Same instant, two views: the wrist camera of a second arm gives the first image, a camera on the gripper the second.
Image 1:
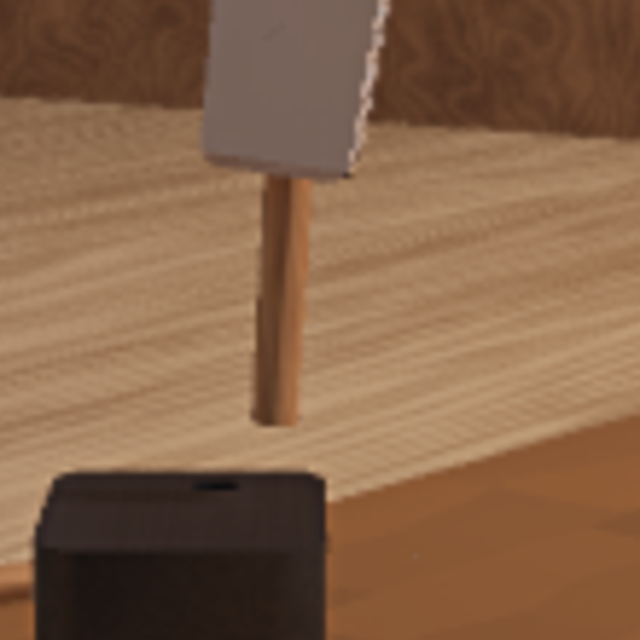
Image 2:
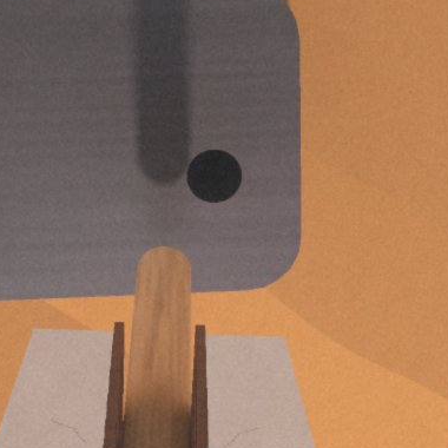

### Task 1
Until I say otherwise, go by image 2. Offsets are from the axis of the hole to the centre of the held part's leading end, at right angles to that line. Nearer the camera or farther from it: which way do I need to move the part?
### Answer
Nearer the camera.
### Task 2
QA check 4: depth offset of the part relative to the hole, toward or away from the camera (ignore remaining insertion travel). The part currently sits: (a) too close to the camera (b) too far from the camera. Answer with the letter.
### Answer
b
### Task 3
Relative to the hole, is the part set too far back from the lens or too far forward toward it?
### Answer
Too far back from the lens, 6.5 mm.
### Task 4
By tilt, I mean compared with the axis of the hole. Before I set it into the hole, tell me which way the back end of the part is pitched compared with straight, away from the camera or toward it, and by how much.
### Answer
Away from the camera by 3°
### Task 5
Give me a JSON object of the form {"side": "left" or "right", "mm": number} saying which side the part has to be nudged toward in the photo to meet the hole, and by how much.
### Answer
{"side": "right", "mm": 5.0}
